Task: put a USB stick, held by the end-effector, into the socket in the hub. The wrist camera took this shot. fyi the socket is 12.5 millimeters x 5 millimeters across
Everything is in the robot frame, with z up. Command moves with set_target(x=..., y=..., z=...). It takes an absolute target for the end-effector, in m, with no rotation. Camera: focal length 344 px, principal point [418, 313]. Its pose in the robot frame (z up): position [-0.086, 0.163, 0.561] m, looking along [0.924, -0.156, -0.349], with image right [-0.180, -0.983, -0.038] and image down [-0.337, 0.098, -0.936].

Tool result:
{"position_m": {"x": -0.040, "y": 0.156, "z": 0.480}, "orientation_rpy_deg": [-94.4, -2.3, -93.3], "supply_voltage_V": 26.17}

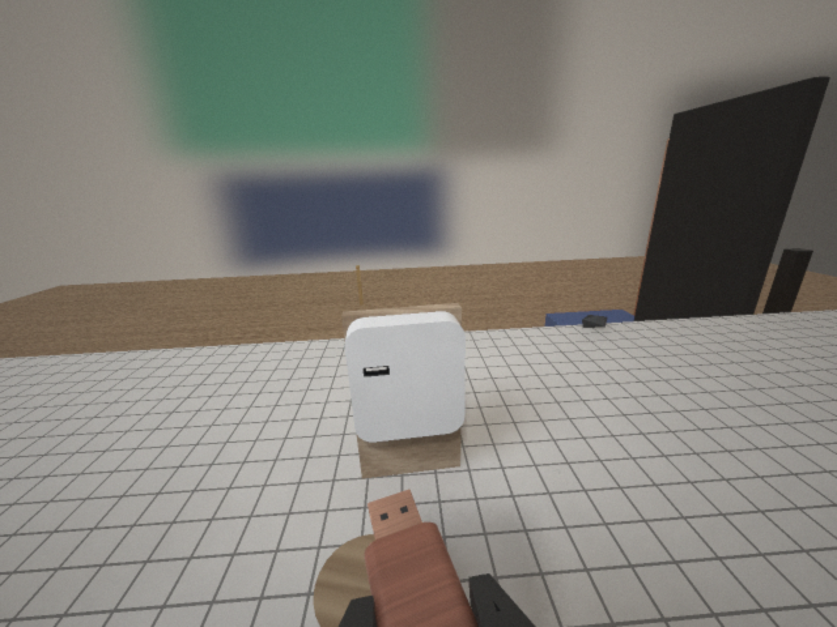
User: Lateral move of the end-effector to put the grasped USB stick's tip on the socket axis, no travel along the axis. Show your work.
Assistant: Now at {"x": -0.040, "y": 0.156, "z": 0.480}
Move by {"x": 0.000, "y": 0.003, "z": -0.002}
x: -0.040 + 0.000 = -0.040
y: 0.156 + 0.003 = 0.159
z: 0.480 - 0.002 = 0.478
Final answer: set_target(x=-0.040, y=0.159, z=0.478)
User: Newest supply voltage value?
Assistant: 26.17 V
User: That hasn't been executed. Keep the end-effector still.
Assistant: set_target(x=-0.040, y=0.156, z=0.480)
